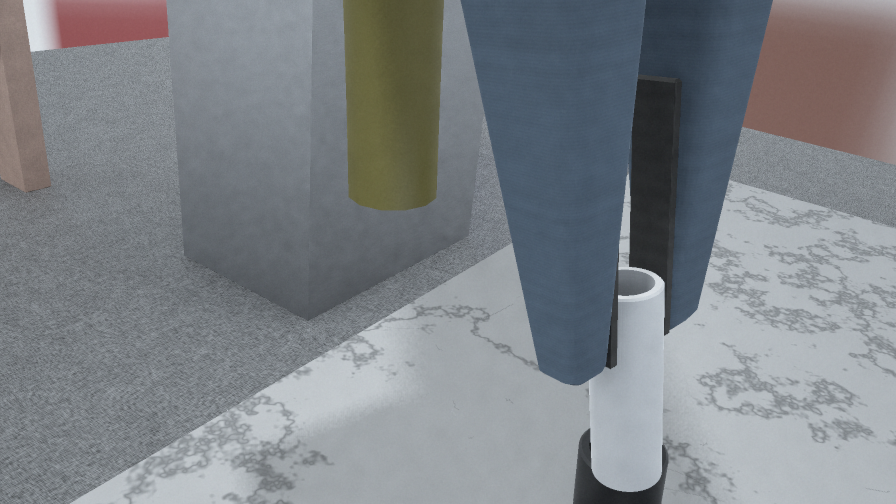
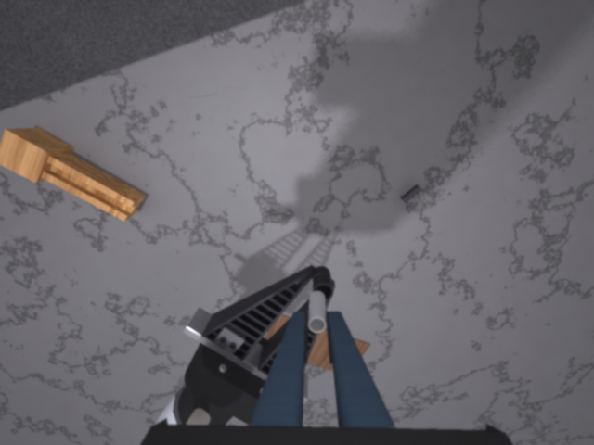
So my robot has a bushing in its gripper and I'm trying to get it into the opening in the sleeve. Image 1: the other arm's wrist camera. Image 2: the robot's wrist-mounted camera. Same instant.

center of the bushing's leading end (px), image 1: (626, 467)
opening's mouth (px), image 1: (623, 448)
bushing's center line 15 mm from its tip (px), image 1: (625, 376)
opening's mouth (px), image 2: (323, 292)
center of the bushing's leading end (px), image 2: (317, 298)
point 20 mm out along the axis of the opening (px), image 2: (325, 312)
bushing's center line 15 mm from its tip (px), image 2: (317, 310)
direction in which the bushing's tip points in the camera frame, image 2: [0.08, -0.21, 0.97]
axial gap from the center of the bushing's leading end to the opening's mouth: 1.0 mm
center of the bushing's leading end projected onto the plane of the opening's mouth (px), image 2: (317, 297)
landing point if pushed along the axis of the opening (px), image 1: (625, 473)
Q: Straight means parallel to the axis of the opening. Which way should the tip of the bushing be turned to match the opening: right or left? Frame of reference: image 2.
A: Left
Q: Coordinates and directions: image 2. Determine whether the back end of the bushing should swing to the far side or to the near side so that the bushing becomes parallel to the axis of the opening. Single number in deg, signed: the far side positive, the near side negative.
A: 6
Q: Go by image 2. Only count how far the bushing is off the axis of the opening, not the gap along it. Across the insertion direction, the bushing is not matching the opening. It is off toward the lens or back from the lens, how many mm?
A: Back from the lens, 3.1 mm.
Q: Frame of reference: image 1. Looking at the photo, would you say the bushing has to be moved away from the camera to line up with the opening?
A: Yes
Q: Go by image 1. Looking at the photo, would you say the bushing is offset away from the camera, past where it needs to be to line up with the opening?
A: No
